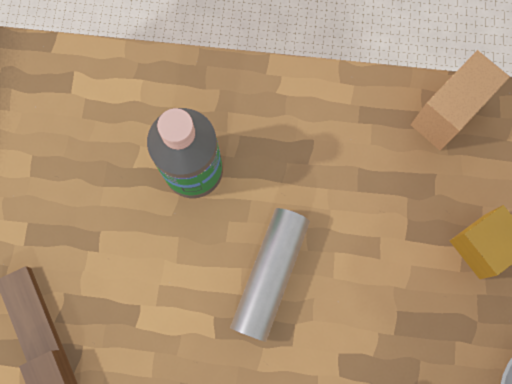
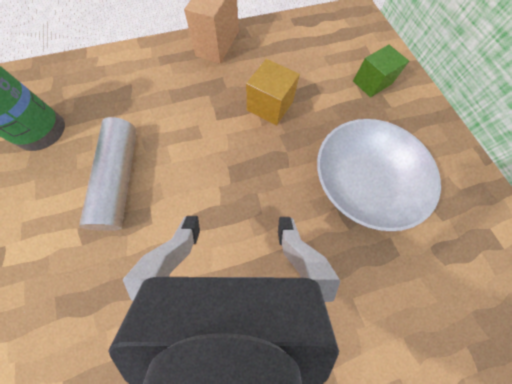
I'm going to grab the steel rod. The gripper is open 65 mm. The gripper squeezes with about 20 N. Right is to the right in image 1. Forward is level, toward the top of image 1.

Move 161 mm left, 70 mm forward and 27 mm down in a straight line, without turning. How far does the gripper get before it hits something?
All the way
